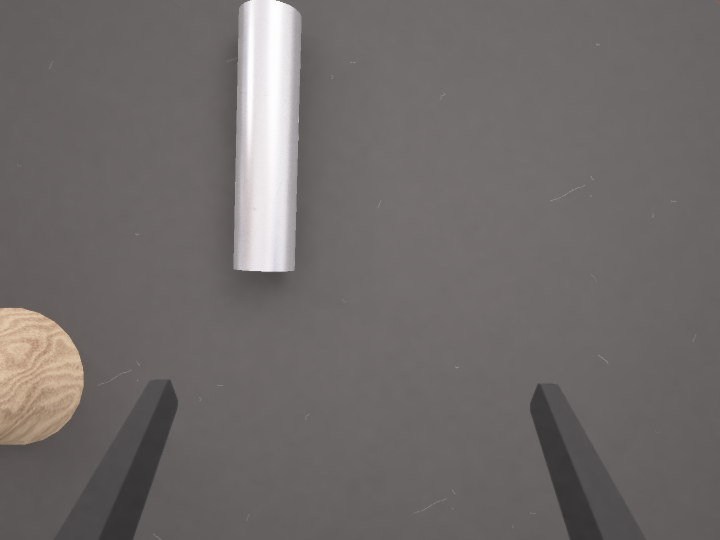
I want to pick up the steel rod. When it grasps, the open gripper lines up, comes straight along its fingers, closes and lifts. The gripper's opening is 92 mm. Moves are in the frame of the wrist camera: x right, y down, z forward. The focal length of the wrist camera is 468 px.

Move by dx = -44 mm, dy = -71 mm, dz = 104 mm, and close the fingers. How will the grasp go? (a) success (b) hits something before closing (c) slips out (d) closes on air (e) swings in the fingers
a

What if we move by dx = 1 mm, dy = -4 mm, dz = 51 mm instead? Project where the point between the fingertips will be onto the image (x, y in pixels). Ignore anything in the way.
(359, 343)

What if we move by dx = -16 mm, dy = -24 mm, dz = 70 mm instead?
(318, 287)

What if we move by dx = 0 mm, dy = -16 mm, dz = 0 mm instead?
(354, 329)

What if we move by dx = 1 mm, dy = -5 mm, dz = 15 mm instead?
(360, 359)

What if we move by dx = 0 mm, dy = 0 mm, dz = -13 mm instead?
(353, 406)

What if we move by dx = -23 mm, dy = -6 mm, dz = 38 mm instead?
(288, 346)

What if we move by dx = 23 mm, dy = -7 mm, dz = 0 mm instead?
(444, 364)

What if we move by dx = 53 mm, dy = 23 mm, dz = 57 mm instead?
(496, 412)
